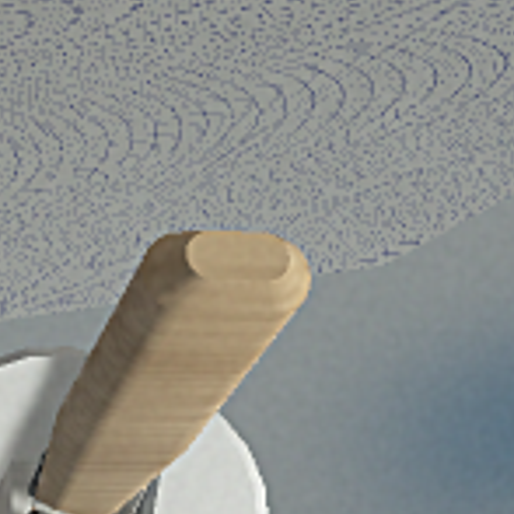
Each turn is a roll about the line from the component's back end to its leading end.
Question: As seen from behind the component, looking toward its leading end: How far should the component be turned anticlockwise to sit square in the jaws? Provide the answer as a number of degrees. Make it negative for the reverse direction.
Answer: 25
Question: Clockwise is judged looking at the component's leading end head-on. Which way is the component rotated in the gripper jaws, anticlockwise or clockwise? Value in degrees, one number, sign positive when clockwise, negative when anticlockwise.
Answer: -25
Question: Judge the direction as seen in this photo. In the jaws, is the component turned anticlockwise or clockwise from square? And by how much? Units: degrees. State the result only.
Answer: 25° anticlockwise
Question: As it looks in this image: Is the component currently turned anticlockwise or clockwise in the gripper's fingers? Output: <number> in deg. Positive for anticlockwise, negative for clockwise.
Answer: 25
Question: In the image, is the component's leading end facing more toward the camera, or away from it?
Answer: Toward
